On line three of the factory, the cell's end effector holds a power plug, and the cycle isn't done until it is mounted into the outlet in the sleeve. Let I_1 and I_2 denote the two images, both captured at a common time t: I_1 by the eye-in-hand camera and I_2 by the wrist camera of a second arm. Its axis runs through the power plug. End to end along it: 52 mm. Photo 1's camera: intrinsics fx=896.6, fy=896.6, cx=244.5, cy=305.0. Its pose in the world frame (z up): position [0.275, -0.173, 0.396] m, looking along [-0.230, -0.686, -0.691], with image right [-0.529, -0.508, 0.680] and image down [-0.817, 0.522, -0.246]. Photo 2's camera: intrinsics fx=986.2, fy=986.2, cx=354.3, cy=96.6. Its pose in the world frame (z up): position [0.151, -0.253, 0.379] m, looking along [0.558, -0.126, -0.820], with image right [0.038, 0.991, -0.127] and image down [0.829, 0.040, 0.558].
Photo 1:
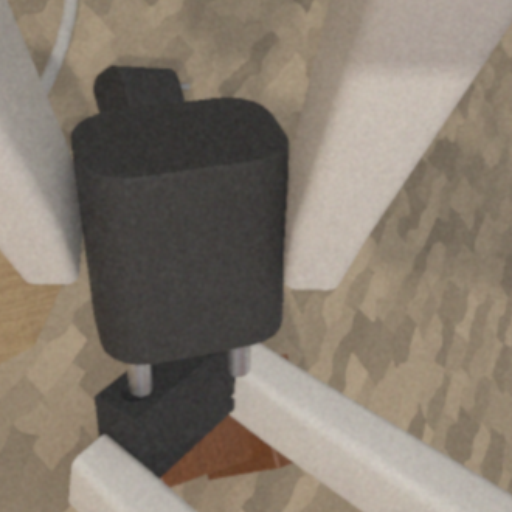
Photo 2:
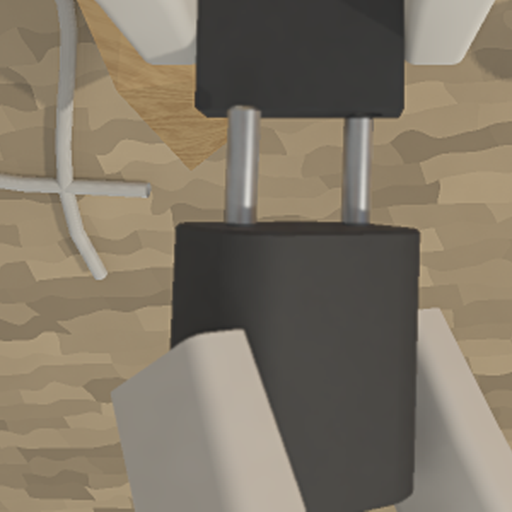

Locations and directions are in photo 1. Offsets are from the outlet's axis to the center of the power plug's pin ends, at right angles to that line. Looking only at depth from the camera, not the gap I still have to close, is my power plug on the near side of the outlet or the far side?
It's on the near side.
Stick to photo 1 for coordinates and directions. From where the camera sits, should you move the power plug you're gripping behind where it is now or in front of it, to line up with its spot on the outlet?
Behind
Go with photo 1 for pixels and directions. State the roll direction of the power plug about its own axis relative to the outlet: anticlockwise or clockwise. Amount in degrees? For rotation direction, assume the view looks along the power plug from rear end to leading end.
Clockwise, 36°
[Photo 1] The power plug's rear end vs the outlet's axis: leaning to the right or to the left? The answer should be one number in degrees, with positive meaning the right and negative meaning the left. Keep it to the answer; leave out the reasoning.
-1
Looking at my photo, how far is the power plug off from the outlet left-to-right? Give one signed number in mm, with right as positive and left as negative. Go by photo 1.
+4 mm
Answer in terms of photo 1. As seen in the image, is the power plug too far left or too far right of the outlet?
Too far right
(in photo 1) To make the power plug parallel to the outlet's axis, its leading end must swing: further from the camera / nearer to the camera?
Further
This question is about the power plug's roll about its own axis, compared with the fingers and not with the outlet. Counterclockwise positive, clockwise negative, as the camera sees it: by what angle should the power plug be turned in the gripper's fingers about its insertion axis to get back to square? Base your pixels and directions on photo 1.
-16°
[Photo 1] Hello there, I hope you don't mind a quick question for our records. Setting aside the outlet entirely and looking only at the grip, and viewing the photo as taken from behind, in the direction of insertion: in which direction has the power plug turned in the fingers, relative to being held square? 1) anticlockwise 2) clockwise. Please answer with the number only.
1
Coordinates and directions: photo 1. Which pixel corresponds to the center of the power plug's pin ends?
(190, 380)
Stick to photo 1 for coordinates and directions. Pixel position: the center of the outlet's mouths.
(167, 364)
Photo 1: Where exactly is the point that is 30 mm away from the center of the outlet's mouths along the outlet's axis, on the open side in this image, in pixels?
(162, 241)
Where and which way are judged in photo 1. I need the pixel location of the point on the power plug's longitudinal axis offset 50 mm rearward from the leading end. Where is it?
(179, 145)
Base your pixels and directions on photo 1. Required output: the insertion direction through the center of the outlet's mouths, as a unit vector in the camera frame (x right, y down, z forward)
[-0.03, 0.75, 0.67]
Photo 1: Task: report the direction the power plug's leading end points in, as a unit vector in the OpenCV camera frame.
[0.00, 0.78, 0.62]
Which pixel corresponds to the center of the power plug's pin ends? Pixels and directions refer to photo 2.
(304, 111)
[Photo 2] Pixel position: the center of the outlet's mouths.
(301, 114)
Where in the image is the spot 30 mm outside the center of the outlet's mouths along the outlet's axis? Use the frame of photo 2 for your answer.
(299, 324)
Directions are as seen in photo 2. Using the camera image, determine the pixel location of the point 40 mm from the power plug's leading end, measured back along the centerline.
(293, 404)
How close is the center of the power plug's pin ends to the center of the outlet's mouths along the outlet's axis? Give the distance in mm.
0 mm
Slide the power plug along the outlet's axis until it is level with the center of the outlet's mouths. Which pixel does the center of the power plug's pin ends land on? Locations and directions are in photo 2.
(304, 109)
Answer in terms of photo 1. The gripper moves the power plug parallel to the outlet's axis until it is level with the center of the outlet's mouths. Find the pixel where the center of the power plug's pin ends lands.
(190, 381)
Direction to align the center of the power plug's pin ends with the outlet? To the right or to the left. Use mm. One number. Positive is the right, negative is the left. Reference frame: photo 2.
0
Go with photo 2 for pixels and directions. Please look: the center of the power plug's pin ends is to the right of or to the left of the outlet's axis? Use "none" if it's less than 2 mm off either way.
none
